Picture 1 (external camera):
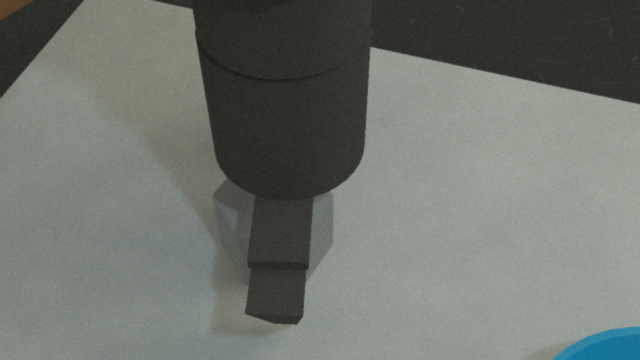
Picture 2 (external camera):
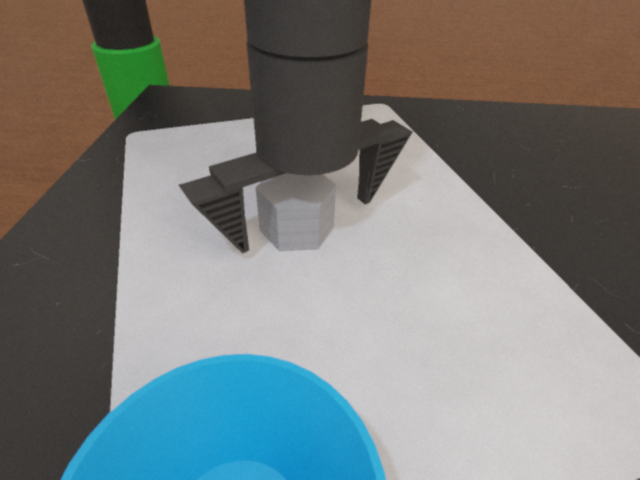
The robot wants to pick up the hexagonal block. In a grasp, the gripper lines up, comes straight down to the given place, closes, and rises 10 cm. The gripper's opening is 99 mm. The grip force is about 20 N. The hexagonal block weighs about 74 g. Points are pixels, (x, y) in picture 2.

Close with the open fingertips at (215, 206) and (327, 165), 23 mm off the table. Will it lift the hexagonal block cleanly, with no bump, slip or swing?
No.
